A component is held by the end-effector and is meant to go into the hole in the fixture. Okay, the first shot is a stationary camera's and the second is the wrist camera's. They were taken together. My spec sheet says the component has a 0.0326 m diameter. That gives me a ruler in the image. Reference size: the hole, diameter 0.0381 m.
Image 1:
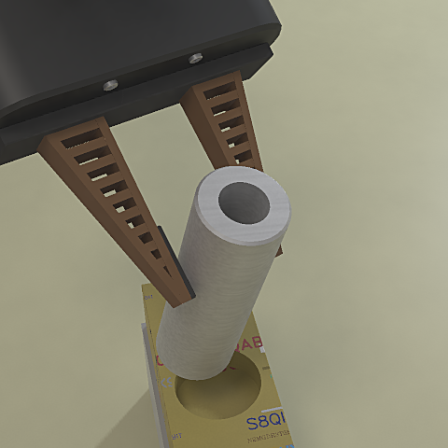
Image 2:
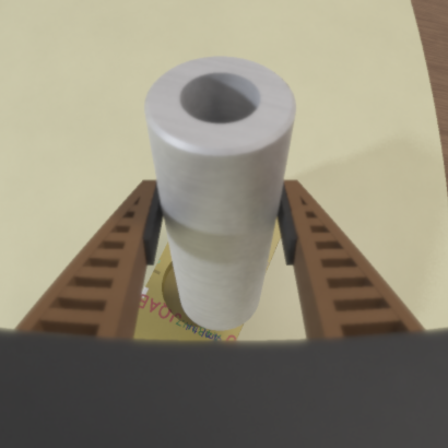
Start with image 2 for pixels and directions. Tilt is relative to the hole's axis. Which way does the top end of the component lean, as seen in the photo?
Left
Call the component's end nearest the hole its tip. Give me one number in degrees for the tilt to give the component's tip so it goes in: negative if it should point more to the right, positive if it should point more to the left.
+3°
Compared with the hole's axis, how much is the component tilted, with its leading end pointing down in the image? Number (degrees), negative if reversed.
15
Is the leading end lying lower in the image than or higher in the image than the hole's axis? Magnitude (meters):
0.0066 m lower
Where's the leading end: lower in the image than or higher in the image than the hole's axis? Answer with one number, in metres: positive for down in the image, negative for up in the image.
0.0066
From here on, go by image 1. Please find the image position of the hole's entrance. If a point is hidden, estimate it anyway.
(218, 382)
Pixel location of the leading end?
(194, 344)
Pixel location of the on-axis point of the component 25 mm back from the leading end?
(205, 315)
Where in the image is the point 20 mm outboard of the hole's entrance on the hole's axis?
(217, 354)
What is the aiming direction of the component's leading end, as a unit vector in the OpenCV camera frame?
[-0.27, 0.57, 0.78]
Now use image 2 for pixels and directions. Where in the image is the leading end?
(220, 292)
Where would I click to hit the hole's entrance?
(202, 286)
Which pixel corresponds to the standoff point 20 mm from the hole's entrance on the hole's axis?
(203, 279)
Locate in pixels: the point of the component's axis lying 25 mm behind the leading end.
(220, 264)
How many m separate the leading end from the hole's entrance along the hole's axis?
0.0254 m
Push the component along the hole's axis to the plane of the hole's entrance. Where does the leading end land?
(216, 301)
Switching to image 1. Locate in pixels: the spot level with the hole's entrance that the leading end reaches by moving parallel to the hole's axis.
(196, 380)
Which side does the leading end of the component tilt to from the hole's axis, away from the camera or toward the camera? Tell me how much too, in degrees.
11° away
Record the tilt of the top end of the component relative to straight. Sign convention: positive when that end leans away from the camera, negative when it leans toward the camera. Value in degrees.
-11°
